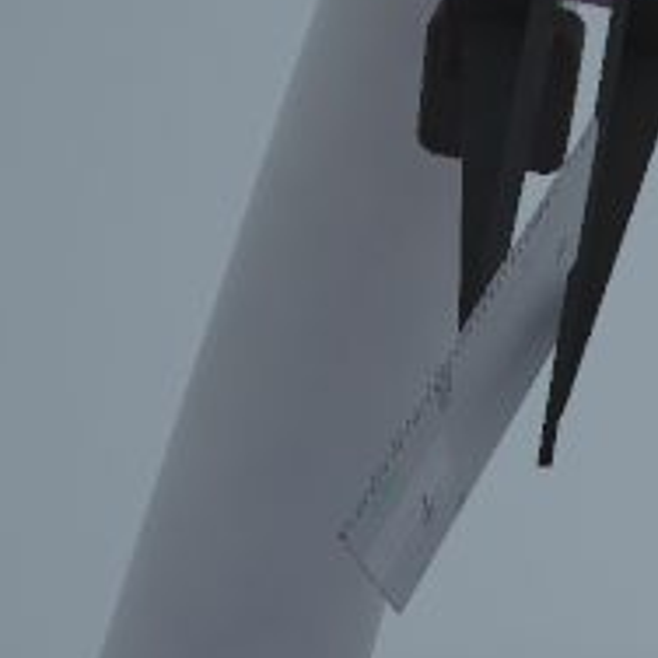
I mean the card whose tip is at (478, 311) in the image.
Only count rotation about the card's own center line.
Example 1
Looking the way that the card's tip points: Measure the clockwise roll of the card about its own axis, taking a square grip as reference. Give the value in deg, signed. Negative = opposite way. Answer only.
-19
